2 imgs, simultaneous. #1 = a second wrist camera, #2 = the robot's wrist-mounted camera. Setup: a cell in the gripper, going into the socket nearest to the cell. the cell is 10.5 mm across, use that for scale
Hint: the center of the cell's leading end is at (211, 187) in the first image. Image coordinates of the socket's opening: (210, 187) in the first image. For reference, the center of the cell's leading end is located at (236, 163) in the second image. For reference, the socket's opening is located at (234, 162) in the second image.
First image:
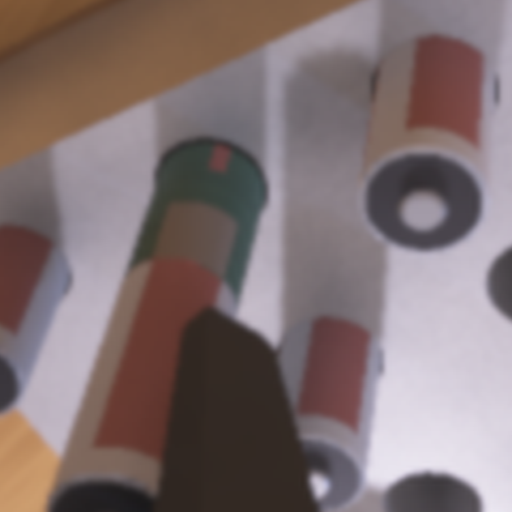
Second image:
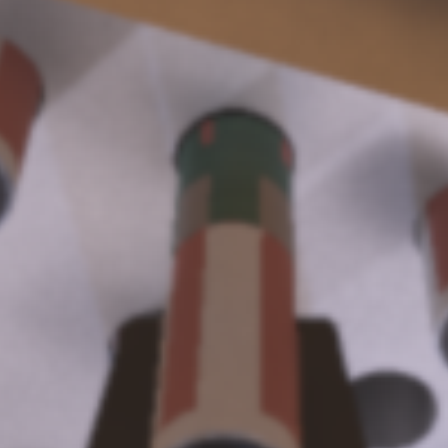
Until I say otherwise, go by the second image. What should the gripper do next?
It's lined up and straight, so slide it straight in.
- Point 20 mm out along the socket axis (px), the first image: (172, 319)
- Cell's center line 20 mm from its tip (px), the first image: (173, 320)
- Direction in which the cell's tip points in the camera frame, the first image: [0.17, -0.65, 0.75]
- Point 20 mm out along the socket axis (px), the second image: (230, 287)
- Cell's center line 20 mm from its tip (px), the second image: (231, 289)
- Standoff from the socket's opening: 0 mm
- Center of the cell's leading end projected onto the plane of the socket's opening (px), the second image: (236, 162)
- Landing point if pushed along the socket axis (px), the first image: (212, 186)

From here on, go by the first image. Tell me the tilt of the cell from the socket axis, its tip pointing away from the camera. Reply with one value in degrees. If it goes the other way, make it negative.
0
